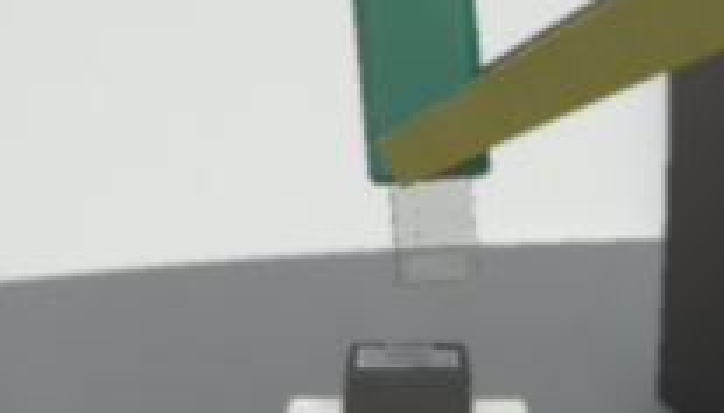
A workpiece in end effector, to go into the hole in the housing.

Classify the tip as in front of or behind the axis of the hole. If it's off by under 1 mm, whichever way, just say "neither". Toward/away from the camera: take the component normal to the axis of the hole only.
behind
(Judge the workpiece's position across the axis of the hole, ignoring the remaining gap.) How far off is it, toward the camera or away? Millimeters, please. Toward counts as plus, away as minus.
-20 mm
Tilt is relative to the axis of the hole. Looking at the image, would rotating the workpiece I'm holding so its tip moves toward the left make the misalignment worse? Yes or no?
No
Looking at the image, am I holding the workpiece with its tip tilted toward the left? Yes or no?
No
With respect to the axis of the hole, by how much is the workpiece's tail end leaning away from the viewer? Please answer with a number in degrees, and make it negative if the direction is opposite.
12
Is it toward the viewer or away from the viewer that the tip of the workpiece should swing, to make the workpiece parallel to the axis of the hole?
away
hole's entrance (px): (408, 358)
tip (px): (439, 282)
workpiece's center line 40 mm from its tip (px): (414, 10)
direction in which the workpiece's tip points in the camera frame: [0.09, 0.98, 0.19]
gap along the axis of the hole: 5 mm
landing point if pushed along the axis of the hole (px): (438, 318)
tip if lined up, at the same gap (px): (408, 317)
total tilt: 13°
